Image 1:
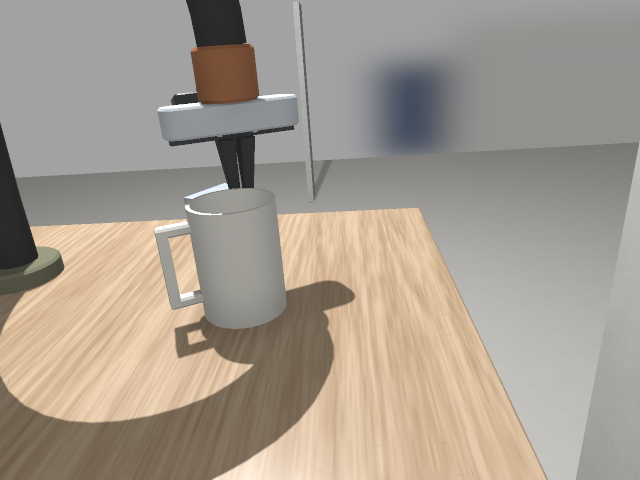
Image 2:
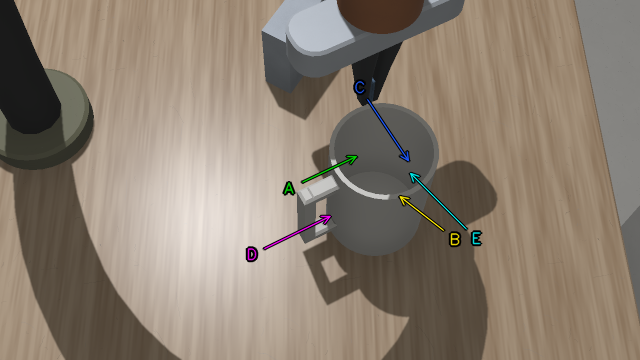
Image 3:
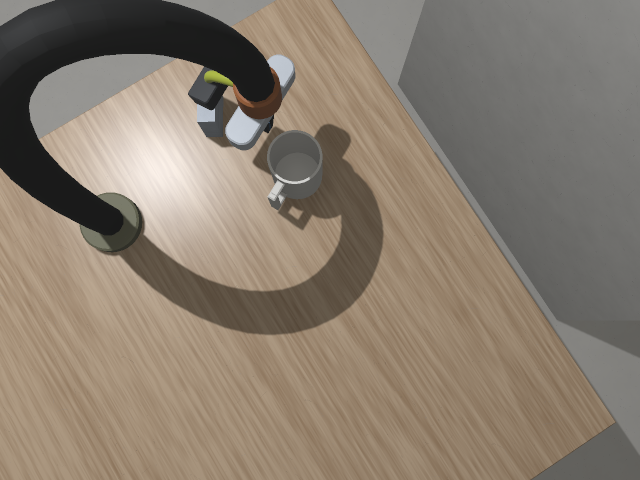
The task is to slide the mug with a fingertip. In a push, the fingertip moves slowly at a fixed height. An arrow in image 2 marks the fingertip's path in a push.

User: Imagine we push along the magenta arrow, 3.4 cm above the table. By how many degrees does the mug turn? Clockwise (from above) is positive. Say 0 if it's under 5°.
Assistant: 0
